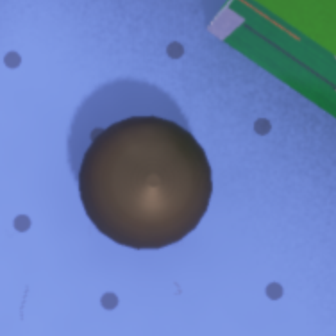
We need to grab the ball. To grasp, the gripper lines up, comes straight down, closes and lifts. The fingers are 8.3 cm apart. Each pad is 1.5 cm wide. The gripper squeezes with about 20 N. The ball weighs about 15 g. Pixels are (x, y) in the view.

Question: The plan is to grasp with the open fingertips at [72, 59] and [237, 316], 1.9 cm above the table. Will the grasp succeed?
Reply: Yes
